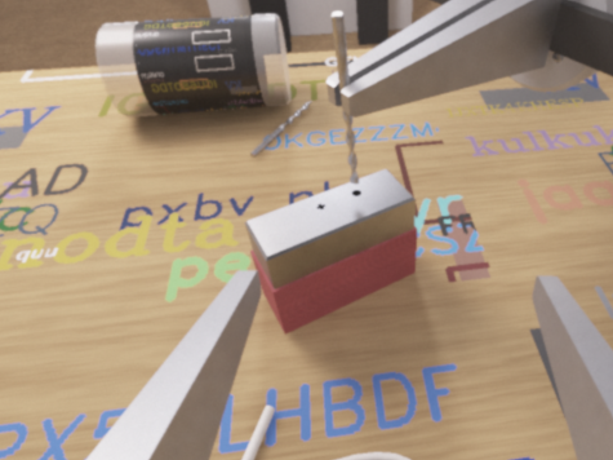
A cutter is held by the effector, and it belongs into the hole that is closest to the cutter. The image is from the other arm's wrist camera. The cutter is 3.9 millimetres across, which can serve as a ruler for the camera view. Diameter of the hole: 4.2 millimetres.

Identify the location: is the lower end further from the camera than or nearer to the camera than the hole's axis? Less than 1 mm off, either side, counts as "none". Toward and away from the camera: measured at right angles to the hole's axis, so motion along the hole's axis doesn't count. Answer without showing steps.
none
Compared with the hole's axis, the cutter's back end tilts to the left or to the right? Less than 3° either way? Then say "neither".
neither
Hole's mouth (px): [356, 192]
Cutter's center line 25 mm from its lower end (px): [349, 129]
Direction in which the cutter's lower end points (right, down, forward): [0.03, 0.71, 0.71]
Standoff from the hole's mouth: 5.4 mm
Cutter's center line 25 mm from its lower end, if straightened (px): [351, 130]
